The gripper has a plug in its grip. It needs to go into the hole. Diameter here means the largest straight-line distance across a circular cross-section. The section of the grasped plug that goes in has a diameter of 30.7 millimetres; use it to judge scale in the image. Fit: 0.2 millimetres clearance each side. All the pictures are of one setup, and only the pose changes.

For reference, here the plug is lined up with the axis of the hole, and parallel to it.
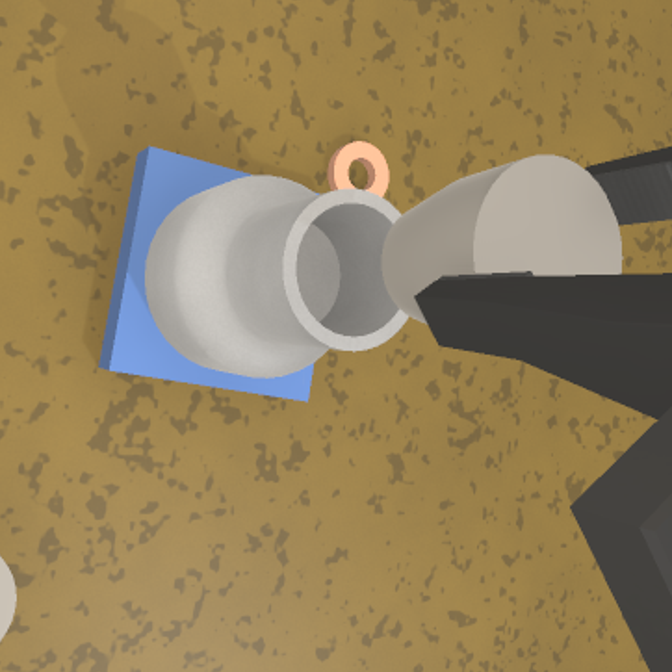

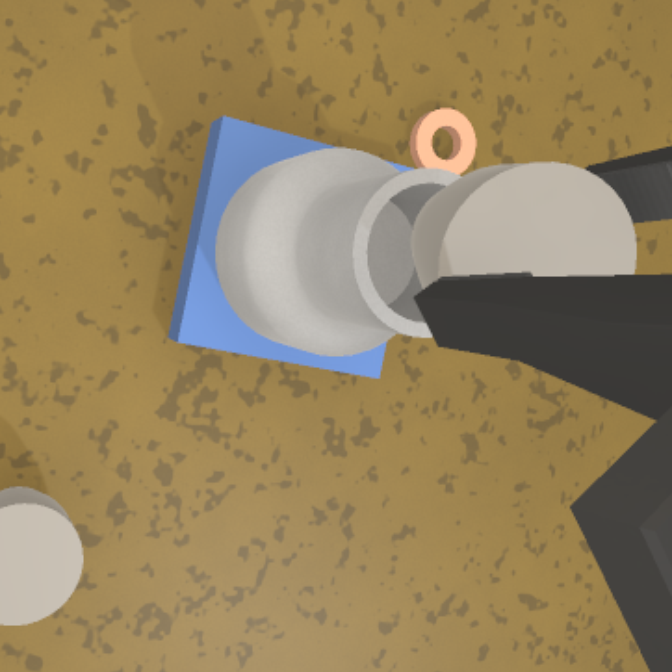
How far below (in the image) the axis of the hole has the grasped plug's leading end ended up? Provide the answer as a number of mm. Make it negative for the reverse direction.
-3

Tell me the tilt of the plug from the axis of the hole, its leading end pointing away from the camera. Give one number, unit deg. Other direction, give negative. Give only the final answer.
15

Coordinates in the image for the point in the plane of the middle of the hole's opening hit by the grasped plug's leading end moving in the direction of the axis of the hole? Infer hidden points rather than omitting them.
(423, 240)

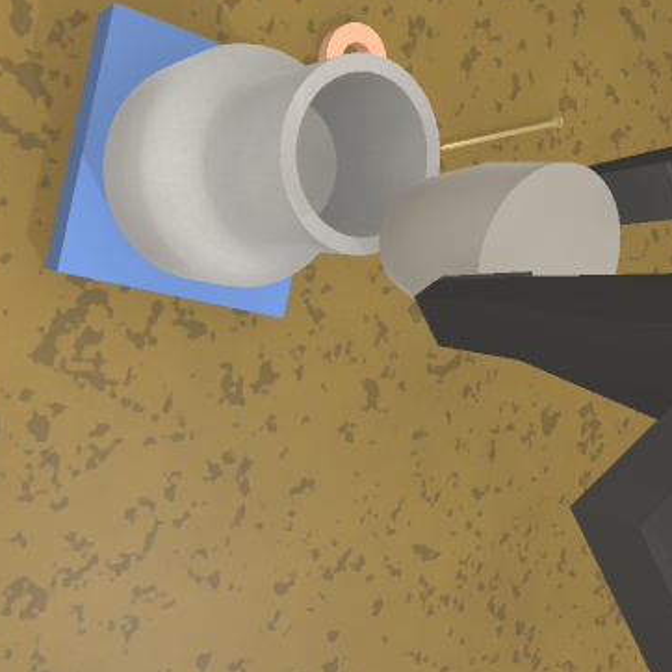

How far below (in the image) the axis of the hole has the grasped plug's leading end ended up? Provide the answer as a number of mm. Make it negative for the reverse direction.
16

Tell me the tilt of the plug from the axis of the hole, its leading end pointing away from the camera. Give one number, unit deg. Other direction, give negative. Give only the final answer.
1

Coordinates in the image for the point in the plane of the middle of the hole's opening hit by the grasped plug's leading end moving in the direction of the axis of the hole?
(420, 235)

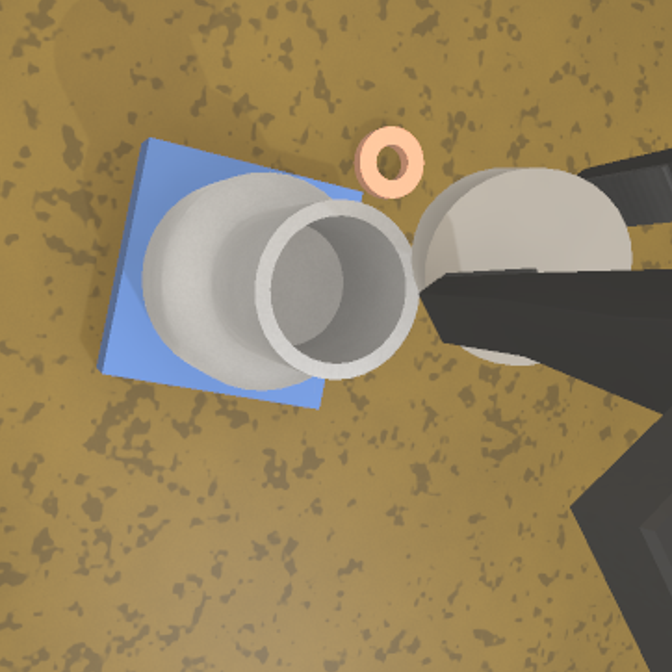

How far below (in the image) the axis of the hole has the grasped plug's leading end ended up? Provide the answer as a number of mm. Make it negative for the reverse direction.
-11

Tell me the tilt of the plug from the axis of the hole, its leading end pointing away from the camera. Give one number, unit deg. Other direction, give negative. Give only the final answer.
19

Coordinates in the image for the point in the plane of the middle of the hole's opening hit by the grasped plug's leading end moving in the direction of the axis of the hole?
(436, 241)
